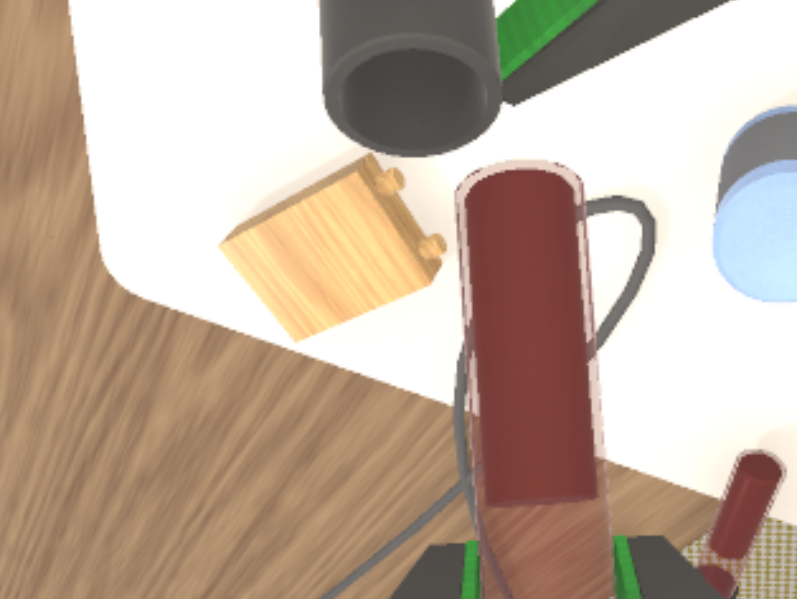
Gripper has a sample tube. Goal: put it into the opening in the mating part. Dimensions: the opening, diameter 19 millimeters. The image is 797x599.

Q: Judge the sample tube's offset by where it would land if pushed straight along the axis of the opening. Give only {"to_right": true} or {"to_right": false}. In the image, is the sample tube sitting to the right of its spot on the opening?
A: {"to_right": true}
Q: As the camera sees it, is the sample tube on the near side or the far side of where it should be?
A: the far side
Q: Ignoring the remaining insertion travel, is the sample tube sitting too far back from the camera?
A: Yes.
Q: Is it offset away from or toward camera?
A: Away
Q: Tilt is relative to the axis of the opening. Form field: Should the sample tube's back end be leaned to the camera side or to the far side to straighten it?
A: The back end should be leaned 9° to the camera side.
